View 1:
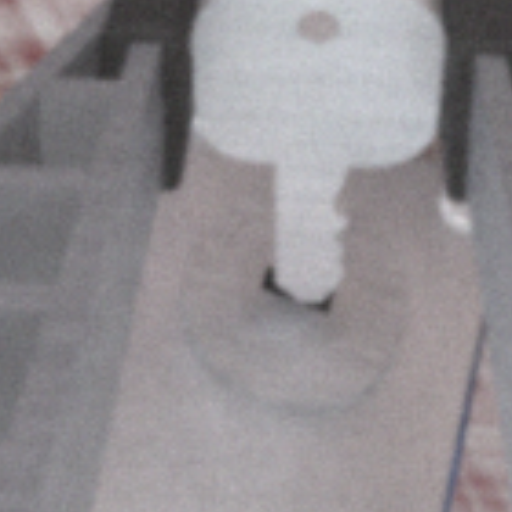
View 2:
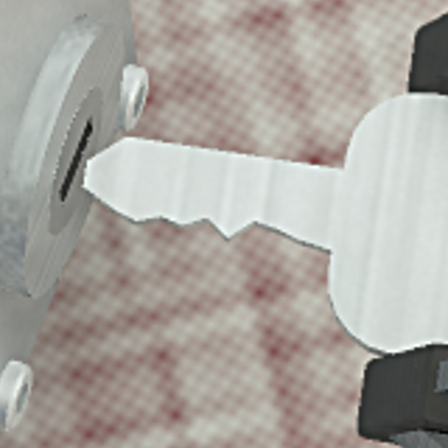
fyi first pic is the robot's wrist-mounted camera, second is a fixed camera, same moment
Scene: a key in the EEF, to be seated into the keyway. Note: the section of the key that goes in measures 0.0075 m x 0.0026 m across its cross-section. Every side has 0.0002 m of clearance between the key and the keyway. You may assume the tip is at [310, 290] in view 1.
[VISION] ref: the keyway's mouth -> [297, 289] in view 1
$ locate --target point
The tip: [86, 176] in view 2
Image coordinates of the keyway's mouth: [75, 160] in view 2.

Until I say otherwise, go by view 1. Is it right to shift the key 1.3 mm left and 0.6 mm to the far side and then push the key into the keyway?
Not yet. Tilt the key's rear end 10° right and 3° to the near side, pivoting on its tip. Twist it 14° clockwise, as seen from its rear end. Then make that move, and slide it straight in.
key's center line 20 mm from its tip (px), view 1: [314, 164]
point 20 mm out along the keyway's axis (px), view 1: [330, 183]
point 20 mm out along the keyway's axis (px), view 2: [293, 224]
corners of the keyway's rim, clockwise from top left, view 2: [89, 115], [92, 130], [61, 206], [58, 192]
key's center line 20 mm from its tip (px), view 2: [313, 210]
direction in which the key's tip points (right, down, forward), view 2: [-0.99, -0.15, 0.02]
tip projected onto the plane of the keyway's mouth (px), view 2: [69, 171]
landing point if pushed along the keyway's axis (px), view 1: [308, 298]

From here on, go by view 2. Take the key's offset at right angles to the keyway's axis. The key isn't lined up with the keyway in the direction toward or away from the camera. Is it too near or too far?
Too near

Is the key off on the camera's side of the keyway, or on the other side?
the camera's side
